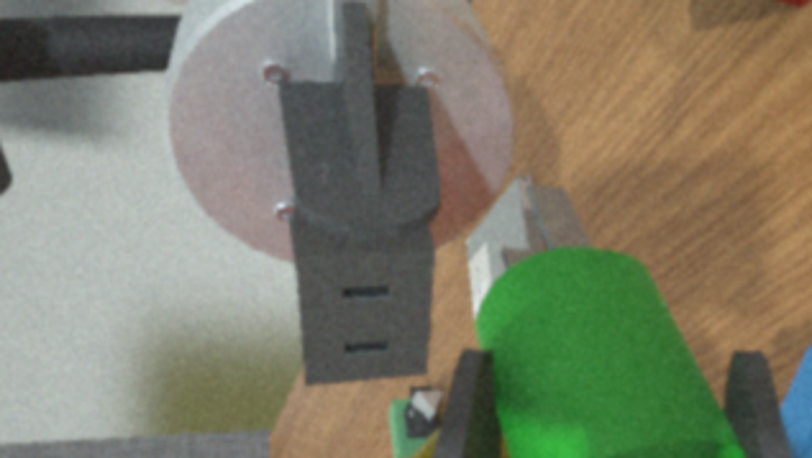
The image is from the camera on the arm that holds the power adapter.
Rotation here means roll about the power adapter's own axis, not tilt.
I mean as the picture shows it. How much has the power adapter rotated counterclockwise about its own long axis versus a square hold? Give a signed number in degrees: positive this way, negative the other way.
-23
